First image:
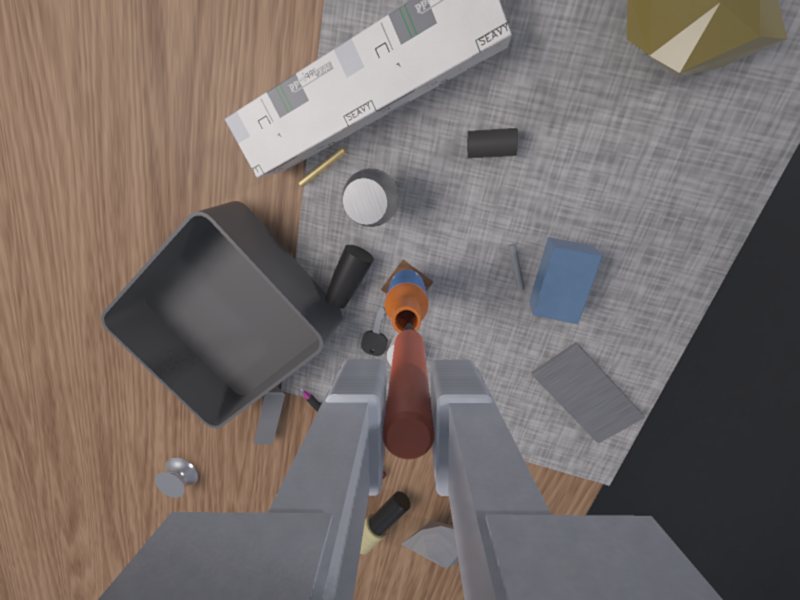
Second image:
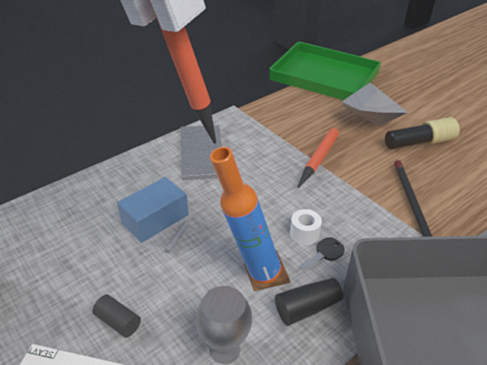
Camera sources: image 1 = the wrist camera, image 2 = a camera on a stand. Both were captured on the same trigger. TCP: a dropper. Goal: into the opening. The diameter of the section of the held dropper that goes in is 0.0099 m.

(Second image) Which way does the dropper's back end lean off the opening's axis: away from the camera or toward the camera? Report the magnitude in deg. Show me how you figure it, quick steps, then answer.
Leading end at (215, 142)
50 mm back along its center line: (188, 71)
If it were straight, that would be at (187, 71)
The difference has a component of 0.3 px away from the camera
At about 0.99 px/mm, that's 0.3 / 0.99 = 0.3 mm
Its back end leans asin(0.3 / 50) = 0° that way
Answer: 0°

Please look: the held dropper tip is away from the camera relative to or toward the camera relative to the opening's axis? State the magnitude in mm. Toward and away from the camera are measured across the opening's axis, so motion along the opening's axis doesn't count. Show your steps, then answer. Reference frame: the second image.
The second image: leading end at (215, 142), opening at (220, 154)
The first image: leading end at (409, 325), opening at (406, 320)
Let g be the gap along the axis, d the offset away from the second image's camera, and s the offset to the right in the second image
s ≈ -0.7 mm
In the second image it looks 7.7 mm out along the axis: 0.77 g + 0.64 d = 7.7
In the first image it looks 1.3 mm across the axis (right is positive): 0.81 d - 0.58 s = 1.3
Solving: g = 9.1 mm, d = 1.1 mm
Answer: 1.1 mm away
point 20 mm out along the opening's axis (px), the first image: (406, 331)
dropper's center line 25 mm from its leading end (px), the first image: (409, 341)
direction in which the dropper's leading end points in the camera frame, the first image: [0.02, -0.18, 0.98]
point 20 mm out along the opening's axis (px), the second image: (211, 129)
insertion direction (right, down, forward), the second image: [0.24, 0.68, 0.69]
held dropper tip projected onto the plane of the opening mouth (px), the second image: (219, 153)
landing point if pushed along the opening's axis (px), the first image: (409, 321)
